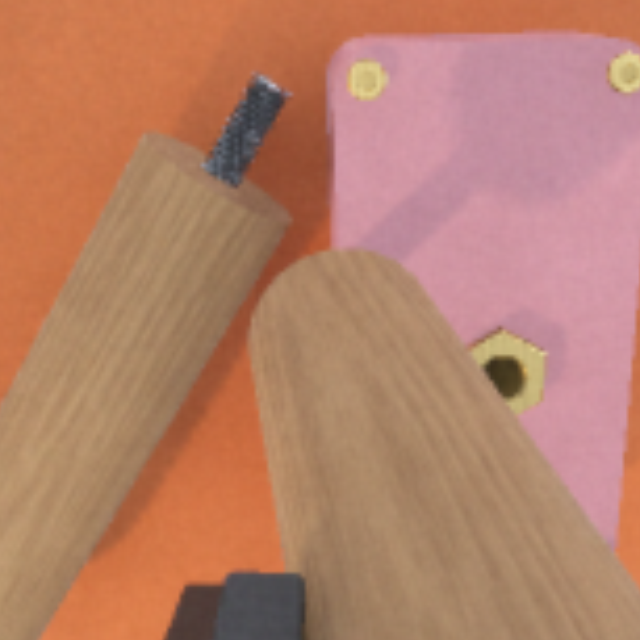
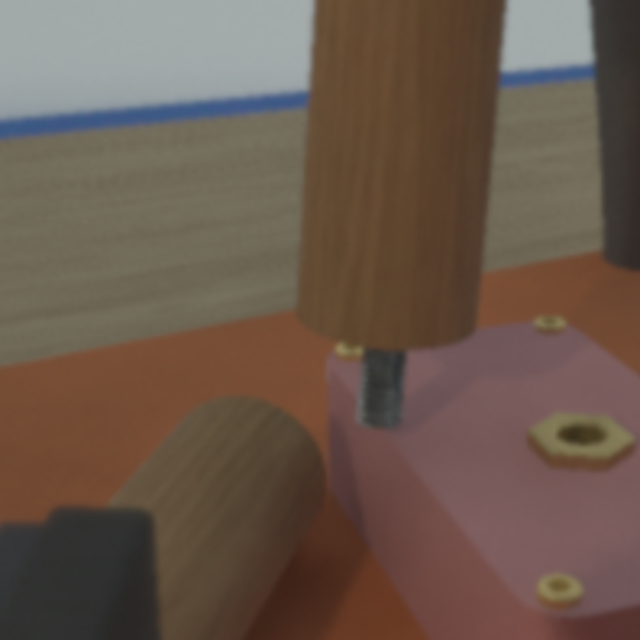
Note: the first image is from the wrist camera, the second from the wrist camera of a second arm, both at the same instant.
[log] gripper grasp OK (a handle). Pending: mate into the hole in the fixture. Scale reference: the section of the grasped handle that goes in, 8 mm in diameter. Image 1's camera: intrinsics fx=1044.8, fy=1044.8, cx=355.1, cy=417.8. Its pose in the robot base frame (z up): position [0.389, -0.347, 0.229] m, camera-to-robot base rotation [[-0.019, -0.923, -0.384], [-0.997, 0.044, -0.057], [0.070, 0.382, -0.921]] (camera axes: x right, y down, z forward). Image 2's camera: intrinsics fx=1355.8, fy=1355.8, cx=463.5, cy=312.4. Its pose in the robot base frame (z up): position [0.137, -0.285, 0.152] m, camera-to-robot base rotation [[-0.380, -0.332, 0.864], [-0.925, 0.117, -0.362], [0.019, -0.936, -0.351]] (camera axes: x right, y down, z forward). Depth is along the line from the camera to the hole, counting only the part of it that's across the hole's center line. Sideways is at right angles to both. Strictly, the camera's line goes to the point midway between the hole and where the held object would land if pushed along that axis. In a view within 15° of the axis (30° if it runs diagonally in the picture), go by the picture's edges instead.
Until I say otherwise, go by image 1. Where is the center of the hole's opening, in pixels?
(502, 379)
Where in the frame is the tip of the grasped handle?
(329, 307)
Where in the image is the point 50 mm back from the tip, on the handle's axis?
(375, 417)
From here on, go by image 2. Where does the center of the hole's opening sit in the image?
(581, 432)
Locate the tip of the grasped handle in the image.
(379, 421)
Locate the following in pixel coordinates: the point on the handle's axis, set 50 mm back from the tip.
(400, 134)
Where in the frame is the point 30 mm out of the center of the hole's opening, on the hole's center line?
(590, 265)
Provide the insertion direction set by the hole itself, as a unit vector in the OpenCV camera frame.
[-0.02, 0.94, 0.35]
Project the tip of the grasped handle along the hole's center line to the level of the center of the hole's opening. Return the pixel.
(379, 423)
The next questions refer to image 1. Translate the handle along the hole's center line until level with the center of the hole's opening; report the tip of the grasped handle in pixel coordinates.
(329, 306)
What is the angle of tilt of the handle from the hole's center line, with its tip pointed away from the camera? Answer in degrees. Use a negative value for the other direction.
-2.0
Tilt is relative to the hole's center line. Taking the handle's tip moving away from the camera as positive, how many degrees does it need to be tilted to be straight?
2.0°
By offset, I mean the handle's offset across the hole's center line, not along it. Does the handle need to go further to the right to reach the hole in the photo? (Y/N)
Y
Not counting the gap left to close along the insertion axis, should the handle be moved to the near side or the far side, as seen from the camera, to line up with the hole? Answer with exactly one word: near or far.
far
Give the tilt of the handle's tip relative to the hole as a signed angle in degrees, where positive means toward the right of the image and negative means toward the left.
-3.7°
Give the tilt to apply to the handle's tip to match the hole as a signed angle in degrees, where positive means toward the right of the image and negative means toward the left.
+3.7°
